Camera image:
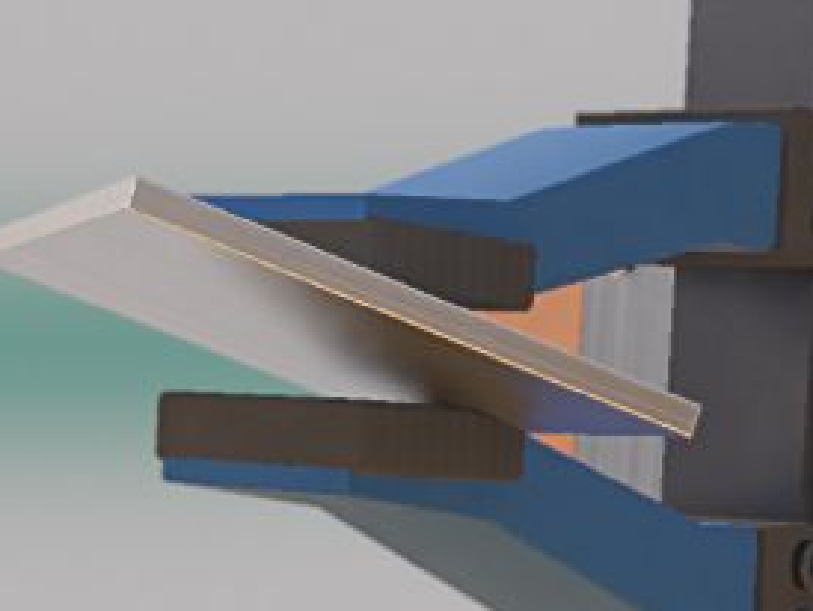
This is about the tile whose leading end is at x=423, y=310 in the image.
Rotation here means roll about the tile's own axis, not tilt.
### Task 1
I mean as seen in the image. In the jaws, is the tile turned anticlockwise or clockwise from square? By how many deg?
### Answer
16.9 deg clockwise
